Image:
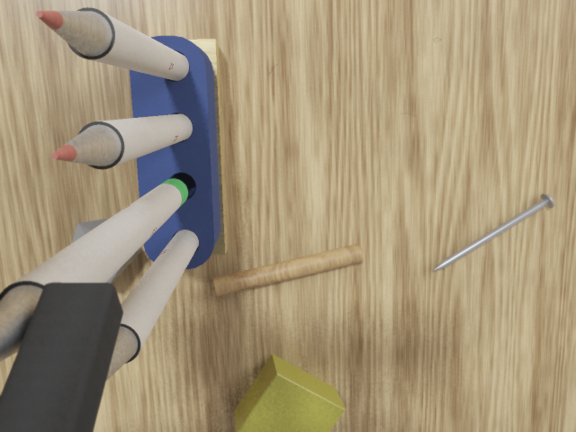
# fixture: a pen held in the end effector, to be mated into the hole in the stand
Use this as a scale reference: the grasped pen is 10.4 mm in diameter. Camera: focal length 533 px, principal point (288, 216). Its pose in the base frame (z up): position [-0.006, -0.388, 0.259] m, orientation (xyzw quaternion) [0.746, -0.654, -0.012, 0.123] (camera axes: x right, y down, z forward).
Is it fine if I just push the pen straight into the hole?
Yes. It's lined up and straight, so slide it straight in.

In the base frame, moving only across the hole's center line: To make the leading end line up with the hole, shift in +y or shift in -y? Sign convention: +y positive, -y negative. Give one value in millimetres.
-0.2

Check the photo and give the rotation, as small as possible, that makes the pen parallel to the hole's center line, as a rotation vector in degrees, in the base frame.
[0, 0, 0]

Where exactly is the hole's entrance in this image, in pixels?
(181, 186)

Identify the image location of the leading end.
(174, 192)

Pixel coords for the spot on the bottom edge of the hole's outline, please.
(182, 200)

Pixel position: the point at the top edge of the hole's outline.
(181, 172)

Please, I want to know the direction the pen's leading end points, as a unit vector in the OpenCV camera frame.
[-0.02, -0.20, 0.98]

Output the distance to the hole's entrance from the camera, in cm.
21.5 cm

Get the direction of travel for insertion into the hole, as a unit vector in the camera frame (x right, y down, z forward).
[-0.02, -0.20, 0.98]

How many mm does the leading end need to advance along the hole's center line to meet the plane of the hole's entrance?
Hard to tell from nearly end-on: about 0 to 18 mm. A look from the side would settle it.

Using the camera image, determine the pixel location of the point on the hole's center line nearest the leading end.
(175, 192)

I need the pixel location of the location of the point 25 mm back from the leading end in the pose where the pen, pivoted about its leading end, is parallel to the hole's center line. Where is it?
(160, 204)
